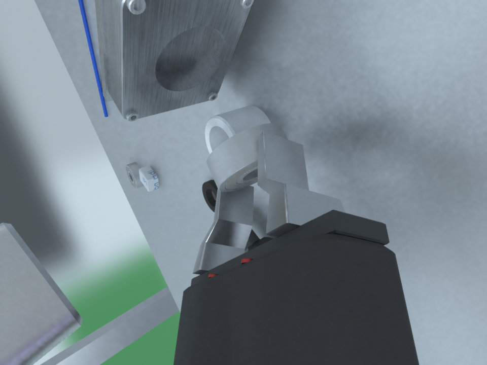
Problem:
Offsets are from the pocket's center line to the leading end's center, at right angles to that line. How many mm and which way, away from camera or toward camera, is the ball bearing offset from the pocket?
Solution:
4.2 mm away from the camera.
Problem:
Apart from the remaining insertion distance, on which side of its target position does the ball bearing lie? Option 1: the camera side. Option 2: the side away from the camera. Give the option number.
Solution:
2
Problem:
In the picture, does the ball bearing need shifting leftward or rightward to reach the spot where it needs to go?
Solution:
It needs shifting rightward.
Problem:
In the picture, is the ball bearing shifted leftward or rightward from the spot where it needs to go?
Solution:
It's shifted leftward.
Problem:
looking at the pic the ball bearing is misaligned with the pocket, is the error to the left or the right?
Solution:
to the left
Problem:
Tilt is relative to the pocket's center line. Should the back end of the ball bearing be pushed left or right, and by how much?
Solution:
Right, 8°
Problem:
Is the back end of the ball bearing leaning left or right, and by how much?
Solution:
Left, 8°
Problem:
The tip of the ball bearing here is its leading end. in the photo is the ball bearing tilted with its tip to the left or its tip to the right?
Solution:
right
